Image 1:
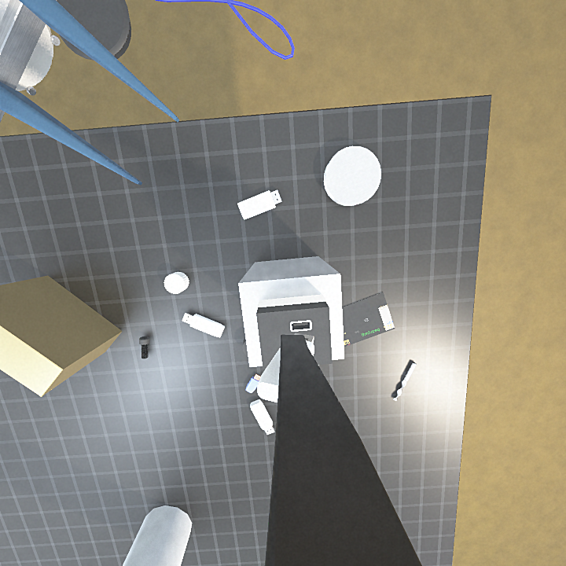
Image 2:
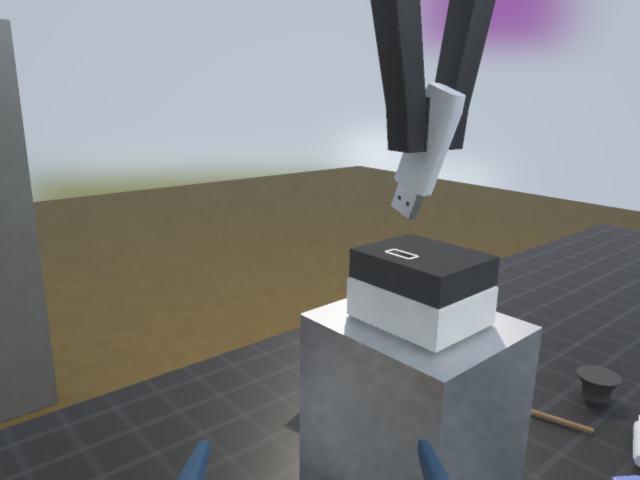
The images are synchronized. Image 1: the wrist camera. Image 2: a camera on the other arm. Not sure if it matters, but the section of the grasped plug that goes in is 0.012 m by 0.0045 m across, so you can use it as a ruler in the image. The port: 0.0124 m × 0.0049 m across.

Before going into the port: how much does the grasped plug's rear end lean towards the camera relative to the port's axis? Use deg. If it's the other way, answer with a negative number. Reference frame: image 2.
11
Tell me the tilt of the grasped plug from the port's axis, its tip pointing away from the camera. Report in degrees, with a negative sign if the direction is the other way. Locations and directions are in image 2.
11
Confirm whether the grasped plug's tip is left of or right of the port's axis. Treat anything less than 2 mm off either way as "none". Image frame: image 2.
none
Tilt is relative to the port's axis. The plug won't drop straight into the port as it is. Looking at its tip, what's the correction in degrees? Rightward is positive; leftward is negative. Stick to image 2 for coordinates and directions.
+15°
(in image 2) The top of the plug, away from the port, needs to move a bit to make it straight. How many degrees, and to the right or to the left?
15° to the left
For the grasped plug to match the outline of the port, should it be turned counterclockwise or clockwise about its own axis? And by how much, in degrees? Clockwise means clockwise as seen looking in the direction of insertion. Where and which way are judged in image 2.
7 degrees counterclockwise
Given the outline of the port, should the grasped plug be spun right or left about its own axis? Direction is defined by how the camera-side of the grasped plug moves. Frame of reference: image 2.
Right
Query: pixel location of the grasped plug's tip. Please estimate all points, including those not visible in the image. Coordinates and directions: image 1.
(304, 337)
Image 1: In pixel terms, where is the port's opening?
(300, 325)
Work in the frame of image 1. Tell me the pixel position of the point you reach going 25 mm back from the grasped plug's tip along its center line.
(292, 358)
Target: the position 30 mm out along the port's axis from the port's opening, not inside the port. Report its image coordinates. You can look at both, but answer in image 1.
(304, 345)
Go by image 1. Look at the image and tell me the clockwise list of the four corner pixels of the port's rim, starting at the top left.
(291, 323), (309, 321), (310, 328), (292, 330)
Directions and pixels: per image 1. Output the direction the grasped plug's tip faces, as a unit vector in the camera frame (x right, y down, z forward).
[0.31, -0.25, 0.92]
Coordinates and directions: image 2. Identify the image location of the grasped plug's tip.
(403, 212)
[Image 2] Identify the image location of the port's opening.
(401, 253)
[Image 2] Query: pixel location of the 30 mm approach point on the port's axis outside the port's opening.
(405, 185)
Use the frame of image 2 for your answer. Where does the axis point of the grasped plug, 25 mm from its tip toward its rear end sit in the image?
(422, 158)
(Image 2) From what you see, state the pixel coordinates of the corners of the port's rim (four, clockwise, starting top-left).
(386, 251), (394, 249), (416, 256), (409, 258)
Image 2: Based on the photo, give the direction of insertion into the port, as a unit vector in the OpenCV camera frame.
[-0.02, 0.96, 0.27]
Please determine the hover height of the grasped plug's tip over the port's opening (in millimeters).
18.2
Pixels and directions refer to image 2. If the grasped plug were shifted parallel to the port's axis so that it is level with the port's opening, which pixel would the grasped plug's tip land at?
(400, 253)
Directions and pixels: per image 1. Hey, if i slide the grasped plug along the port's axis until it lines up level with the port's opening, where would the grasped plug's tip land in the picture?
(302, 326)
